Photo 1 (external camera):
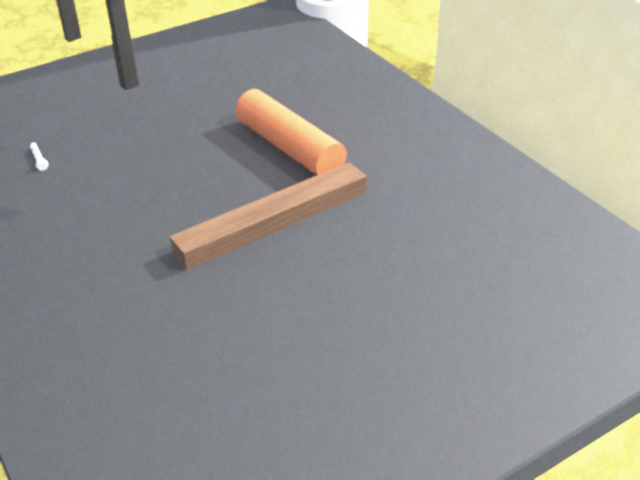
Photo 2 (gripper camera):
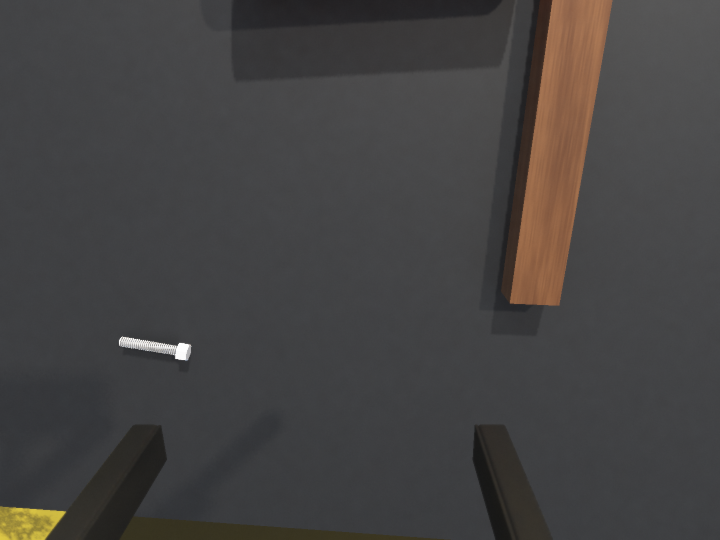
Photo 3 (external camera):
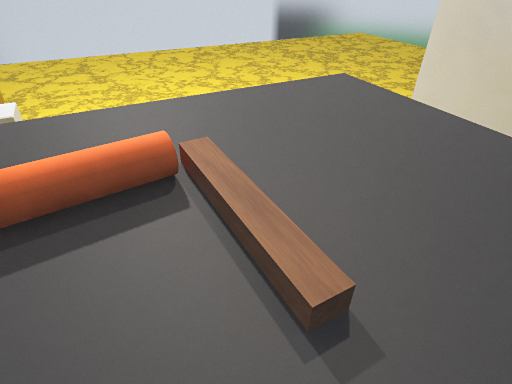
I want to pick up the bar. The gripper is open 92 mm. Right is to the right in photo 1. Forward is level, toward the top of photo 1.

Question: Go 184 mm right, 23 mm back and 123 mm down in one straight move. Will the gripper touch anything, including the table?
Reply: No
